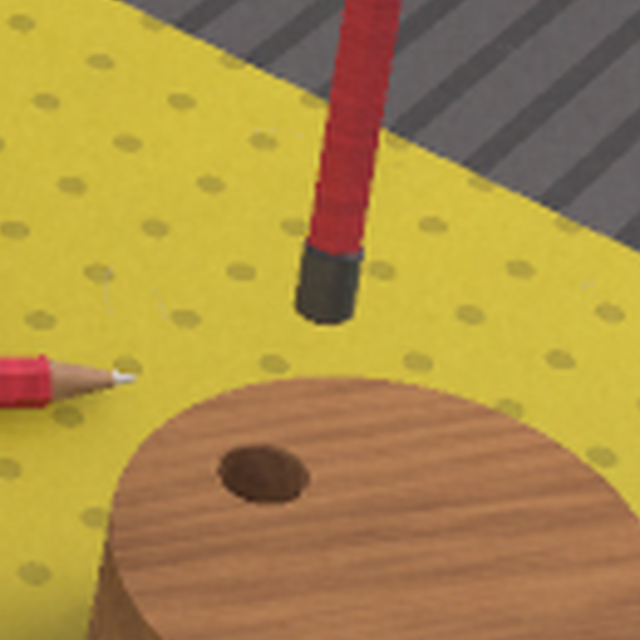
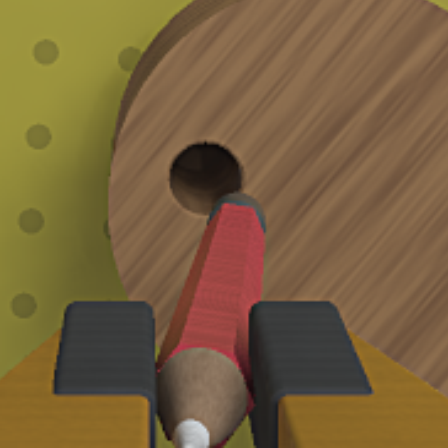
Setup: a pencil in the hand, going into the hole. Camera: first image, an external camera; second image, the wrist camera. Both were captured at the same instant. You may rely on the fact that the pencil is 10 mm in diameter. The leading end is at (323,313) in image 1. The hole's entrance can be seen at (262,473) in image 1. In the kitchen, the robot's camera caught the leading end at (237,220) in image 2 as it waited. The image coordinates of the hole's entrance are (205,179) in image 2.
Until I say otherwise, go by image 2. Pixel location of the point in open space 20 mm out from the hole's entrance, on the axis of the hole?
(210,204)
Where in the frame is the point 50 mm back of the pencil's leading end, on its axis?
(227,269)
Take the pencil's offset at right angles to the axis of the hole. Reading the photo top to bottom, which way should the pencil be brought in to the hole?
Toward the bottom
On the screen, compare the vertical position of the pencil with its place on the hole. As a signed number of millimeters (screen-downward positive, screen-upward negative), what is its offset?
-1.3 mm
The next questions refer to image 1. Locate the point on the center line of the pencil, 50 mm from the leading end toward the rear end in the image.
(367,35)
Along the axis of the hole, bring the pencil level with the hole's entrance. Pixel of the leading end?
(286,479)
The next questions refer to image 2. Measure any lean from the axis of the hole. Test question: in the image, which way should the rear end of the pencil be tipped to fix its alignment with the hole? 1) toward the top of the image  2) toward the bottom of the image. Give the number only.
2
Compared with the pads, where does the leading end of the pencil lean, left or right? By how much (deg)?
right, 6°
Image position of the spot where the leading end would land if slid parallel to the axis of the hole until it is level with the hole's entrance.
(225,173)
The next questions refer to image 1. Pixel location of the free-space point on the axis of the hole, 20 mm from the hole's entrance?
(281,381)
